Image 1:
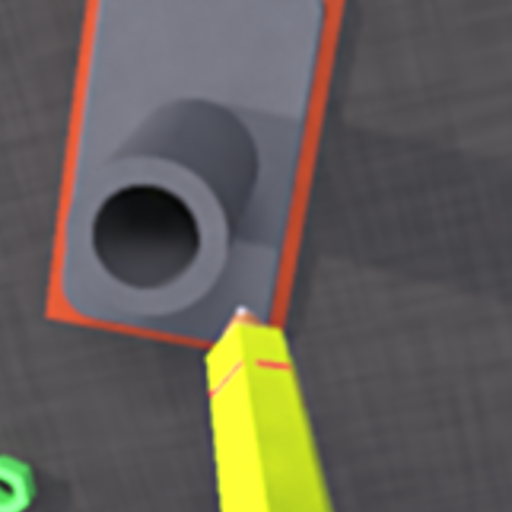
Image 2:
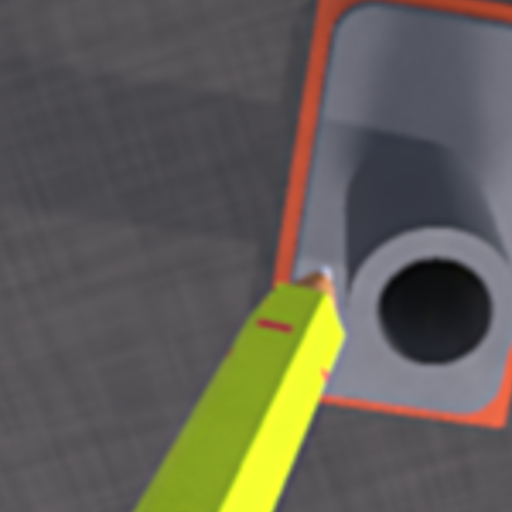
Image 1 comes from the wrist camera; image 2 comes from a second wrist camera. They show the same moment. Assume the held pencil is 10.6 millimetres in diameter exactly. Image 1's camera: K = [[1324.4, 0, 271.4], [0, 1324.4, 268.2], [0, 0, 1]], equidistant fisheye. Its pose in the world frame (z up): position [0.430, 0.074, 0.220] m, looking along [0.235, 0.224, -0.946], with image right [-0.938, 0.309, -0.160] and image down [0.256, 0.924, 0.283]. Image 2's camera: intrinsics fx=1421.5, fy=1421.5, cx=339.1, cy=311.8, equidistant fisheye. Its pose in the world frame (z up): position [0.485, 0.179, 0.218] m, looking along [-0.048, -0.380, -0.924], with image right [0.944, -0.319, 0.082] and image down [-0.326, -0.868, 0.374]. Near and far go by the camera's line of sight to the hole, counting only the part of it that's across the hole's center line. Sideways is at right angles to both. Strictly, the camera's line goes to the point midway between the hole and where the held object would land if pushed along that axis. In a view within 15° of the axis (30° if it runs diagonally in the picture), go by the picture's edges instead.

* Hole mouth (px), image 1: (145, 237)
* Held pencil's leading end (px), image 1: (243, 311)
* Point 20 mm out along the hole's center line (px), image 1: (117, 282)
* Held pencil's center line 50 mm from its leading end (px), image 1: (273, 481)
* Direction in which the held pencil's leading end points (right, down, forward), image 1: [-0.08, -0.30, 0.95]
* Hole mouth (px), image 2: (434, 312)
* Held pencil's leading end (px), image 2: (324, 271)
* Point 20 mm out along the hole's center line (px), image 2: (446, 374)
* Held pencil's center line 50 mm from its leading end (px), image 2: (232, 453)
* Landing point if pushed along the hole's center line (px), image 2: (324, 253)
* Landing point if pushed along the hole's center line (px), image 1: (248, 296)

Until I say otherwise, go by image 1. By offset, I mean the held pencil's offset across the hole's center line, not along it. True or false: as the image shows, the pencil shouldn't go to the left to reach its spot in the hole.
False

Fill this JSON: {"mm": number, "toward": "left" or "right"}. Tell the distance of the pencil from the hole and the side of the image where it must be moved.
{"mm": 16.2, "toward": "left"}

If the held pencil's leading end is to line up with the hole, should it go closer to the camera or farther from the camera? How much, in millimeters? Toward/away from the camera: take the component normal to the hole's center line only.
Closer, 1.5 mm

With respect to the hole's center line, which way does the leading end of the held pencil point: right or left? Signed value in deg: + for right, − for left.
-9

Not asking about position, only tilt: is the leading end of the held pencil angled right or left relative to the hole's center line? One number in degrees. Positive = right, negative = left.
-9

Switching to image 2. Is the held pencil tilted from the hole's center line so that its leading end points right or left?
Right

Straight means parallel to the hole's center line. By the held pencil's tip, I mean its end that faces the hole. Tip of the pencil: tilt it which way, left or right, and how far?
9° to the left

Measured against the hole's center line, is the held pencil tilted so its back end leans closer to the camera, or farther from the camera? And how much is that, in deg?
Closer, 1°

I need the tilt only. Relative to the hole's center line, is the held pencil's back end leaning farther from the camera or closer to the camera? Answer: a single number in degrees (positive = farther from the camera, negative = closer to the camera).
-1
